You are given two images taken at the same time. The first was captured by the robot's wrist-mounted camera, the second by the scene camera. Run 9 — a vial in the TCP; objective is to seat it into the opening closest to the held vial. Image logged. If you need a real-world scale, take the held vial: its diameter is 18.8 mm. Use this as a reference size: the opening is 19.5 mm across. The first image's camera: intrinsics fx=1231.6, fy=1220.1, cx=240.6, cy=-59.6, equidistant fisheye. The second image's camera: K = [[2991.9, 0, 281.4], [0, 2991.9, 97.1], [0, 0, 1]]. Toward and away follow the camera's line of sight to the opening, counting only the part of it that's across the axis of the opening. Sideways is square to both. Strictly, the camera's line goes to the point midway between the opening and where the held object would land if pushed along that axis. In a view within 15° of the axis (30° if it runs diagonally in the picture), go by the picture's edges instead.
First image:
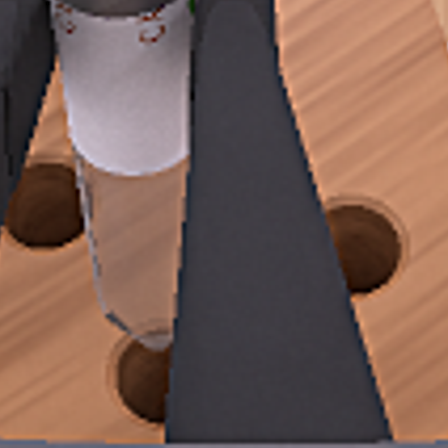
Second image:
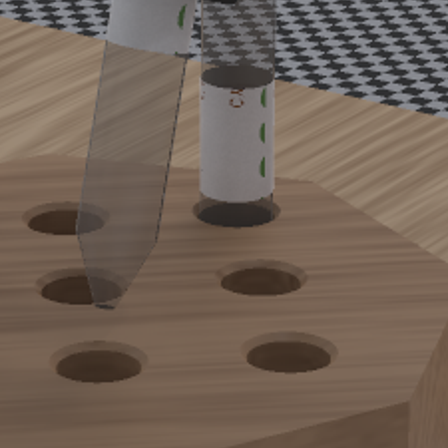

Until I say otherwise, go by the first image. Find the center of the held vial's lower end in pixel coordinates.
[157, 339]
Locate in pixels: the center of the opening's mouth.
[165, 373]
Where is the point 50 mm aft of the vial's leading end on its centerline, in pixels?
[140, 170]
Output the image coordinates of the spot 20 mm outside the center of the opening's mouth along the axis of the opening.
[153, 345]
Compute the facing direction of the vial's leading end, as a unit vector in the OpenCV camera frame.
[0.00, 0.76, 0.65]
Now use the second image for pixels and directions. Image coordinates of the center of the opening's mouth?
[98, 361]
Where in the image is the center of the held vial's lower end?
[104, 306]
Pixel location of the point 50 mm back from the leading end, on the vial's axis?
[139, 92]
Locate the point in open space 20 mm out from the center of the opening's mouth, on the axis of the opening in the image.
[98, 280]
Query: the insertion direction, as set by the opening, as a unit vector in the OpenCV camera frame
[-0.02, 0.94, 0.34]
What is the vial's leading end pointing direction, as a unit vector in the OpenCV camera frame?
[-0.17, 0.98, 0.14]
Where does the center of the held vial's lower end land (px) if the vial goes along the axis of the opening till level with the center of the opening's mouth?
[105, 355]
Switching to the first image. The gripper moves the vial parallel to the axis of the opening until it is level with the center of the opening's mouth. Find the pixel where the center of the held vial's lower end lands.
[164, 357]
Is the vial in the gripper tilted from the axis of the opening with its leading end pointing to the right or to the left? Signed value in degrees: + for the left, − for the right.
+8
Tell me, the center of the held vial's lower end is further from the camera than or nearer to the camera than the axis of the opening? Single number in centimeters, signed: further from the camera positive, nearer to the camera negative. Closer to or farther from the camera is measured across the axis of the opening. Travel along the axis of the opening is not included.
+0.31
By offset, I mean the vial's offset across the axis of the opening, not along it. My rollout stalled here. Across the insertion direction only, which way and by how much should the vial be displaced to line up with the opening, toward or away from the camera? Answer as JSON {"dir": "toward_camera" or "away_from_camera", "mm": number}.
{"dir": "toward_camera", "mm": 3.1}
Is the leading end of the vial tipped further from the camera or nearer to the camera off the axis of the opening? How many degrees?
nearer, 12°
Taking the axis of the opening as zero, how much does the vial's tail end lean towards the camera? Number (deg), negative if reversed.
-12
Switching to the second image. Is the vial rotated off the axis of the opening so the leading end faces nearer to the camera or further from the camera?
nearer
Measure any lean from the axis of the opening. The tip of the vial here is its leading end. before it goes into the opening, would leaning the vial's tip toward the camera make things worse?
yes
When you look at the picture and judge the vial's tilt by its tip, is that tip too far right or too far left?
The tip is too far left.
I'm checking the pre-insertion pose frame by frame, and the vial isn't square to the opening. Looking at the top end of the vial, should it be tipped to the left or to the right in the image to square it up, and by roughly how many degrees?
To the left, about 9°
